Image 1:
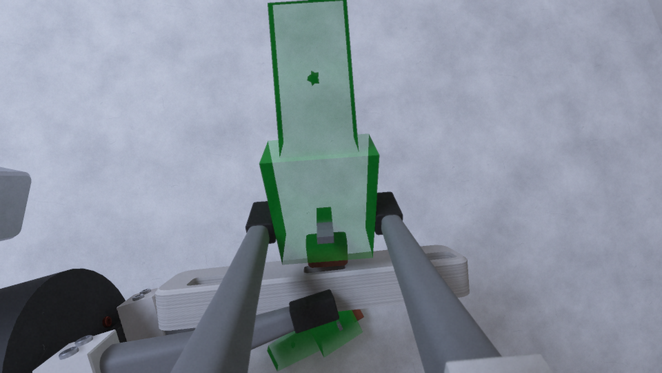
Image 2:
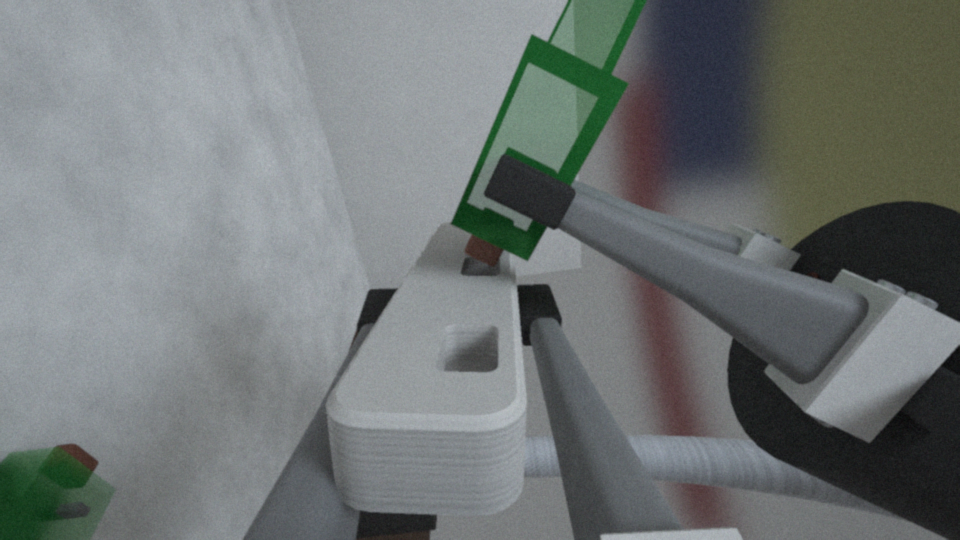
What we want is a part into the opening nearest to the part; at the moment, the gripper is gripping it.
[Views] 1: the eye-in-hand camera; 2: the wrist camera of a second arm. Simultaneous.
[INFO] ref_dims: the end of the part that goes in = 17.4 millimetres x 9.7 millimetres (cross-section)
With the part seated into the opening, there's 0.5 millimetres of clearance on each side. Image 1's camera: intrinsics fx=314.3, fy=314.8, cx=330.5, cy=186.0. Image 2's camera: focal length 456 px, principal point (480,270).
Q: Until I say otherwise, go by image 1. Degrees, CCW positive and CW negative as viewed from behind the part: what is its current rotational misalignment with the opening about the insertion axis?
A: -2°
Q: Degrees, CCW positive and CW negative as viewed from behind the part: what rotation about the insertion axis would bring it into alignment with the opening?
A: 2°
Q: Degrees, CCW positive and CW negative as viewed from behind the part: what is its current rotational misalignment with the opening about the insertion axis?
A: -2°
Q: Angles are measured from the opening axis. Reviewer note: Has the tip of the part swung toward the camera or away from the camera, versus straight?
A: The tip has swung 25° away from the camera.
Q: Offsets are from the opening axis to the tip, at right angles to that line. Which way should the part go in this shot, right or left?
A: It should go left.
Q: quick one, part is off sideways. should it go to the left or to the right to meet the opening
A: to the left
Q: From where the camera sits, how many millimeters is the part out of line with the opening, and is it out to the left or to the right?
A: 2 mm, to the right
